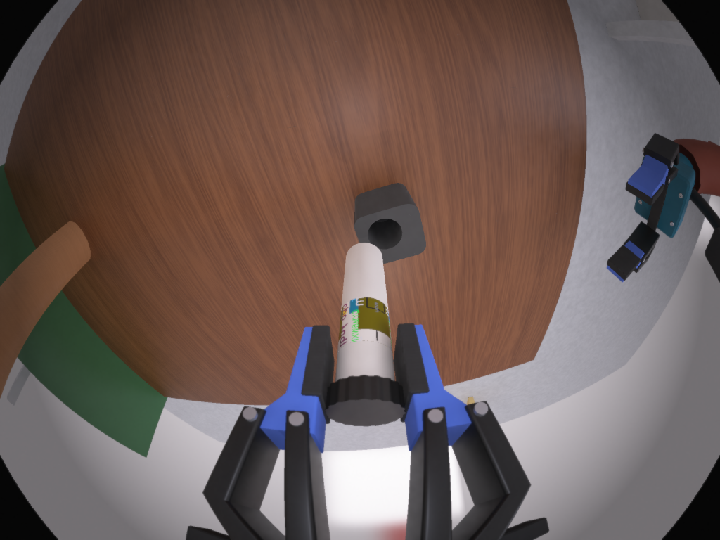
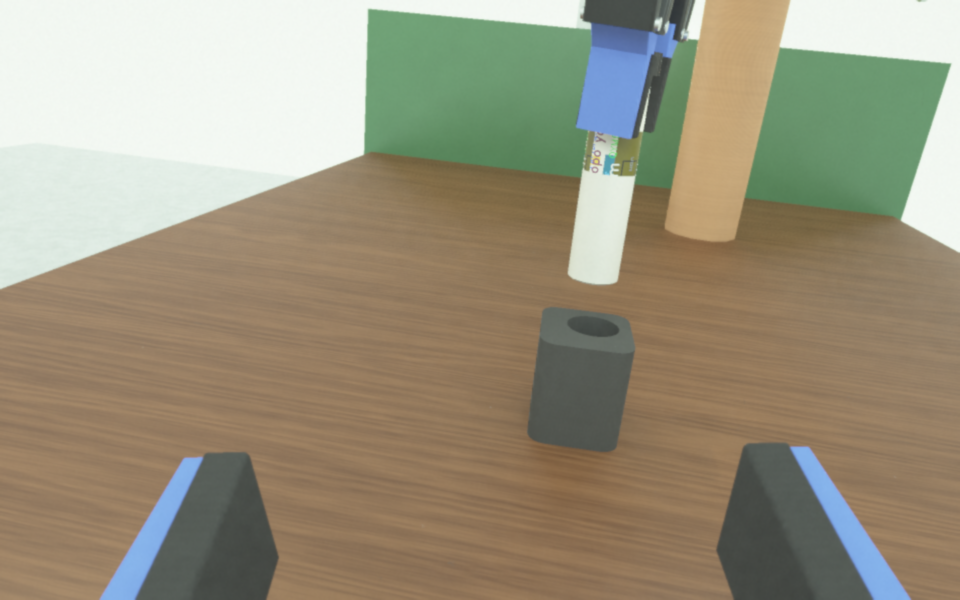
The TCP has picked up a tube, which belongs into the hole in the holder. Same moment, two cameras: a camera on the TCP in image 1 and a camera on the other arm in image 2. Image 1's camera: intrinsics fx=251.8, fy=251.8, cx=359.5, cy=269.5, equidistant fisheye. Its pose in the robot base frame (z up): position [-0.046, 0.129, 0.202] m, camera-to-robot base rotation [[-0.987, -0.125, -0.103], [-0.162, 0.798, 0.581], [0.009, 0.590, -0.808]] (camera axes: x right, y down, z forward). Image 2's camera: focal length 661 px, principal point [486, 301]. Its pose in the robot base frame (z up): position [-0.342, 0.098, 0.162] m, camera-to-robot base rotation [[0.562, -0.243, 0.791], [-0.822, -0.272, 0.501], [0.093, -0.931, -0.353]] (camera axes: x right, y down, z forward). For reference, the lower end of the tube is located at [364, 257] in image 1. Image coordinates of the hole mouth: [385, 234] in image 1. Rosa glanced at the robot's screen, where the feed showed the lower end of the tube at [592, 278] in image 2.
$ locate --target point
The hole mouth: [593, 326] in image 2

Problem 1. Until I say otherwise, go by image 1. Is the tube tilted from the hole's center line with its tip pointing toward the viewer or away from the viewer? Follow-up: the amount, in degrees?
0°

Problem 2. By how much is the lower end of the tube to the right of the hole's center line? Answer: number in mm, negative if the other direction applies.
-15.7

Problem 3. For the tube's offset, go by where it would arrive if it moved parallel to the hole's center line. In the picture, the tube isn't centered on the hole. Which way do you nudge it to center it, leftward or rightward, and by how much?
Rightward, 15.7 mm

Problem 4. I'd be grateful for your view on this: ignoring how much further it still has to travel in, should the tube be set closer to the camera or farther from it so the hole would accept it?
closer

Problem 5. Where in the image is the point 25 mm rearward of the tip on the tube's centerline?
[364, 282]

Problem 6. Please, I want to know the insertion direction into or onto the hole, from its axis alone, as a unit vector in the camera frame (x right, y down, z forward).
[-0.01, -0.59, 0.81]

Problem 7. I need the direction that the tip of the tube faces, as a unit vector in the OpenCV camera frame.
[0.01, -0.59, 0.80]

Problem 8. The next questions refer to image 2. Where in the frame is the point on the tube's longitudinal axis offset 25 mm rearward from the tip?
[600, 226]

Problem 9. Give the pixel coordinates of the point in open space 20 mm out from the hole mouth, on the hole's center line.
[599, 285]

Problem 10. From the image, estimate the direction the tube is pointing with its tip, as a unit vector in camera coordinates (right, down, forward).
[-0.10, 0.94, 0.34]

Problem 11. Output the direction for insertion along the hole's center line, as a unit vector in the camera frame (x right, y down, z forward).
[-0.09, 0.93, 0.35]

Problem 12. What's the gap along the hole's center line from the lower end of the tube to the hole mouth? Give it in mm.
17.6 mm

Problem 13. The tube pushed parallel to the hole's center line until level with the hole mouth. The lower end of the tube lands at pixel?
[586, 312]

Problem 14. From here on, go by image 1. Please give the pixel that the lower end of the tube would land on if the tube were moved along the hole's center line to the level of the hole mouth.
[363, 243]
